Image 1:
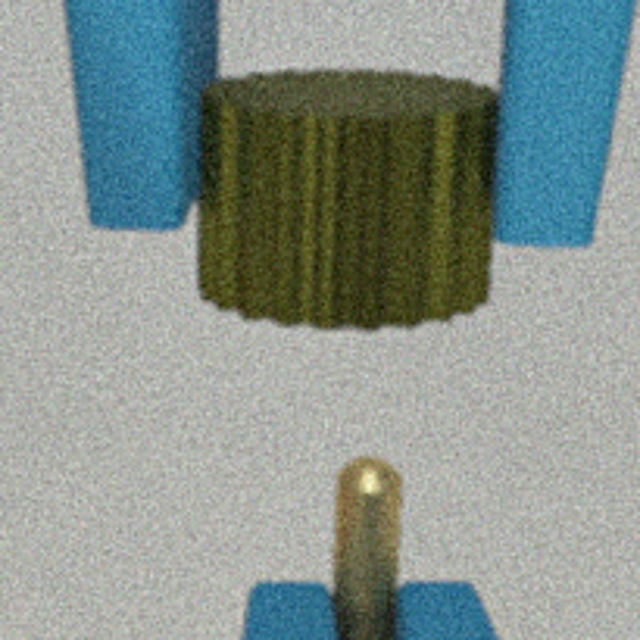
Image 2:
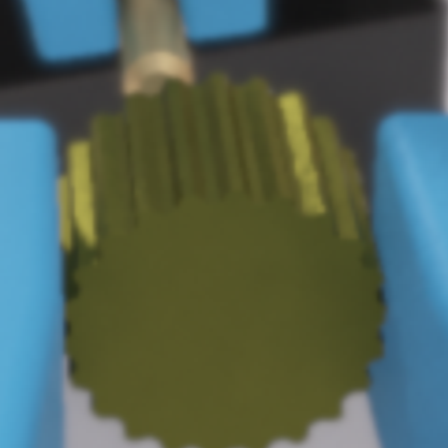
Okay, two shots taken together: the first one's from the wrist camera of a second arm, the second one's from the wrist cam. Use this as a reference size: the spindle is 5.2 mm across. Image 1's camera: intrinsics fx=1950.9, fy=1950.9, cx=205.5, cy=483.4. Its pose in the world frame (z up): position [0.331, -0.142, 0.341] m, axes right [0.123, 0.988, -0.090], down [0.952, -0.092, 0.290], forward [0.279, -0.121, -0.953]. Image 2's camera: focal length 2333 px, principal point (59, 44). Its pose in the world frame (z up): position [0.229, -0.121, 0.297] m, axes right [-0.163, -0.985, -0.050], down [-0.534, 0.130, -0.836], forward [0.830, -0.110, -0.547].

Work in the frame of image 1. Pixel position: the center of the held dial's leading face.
(342, 291)
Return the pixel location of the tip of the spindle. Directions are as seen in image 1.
(369, 463)
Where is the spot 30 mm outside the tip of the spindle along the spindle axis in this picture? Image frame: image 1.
(384, 74)
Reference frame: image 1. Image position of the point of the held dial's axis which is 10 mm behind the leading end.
(346, 159)
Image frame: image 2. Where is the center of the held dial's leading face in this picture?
(206, 205)
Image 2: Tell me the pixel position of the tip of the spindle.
(159, 89)
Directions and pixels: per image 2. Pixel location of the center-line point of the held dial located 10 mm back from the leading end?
(218, 287)
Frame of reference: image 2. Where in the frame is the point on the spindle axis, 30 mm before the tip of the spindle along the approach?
(186, 296)
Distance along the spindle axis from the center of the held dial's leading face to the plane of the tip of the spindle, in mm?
13 mm
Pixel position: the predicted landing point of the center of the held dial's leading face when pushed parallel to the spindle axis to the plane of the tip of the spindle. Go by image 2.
(193, 124)
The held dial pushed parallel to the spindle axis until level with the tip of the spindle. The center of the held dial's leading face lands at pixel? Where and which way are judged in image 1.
(338, 446)
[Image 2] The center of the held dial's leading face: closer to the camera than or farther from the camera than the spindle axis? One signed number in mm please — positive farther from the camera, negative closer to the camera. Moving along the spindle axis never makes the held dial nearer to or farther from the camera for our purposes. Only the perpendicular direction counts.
3
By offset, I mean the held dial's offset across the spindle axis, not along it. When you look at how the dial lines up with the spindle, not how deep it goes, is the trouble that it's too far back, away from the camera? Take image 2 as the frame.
Yes
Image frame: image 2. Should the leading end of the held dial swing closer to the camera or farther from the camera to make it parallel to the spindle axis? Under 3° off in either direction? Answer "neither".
farther
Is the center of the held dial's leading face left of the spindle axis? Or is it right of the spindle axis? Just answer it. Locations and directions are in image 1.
left
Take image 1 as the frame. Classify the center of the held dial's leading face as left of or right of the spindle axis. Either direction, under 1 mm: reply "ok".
left
